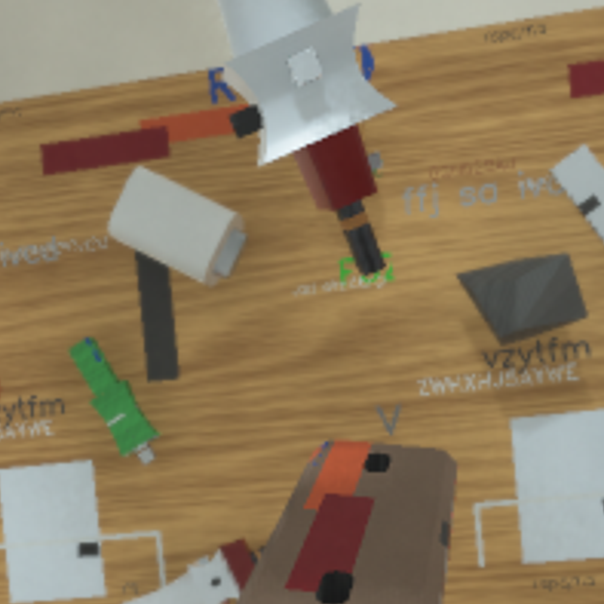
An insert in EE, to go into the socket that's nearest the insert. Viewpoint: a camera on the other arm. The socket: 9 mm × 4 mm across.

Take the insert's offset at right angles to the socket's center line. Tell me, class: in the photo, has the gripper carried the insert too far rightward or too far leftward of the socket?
It has carried it too far leftward.

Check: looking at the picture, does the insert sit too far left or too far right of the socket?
Too far left

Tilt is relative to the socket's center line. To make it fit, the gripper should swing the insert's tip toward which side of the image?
Left

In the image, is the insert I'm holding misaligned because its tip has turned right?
Yes
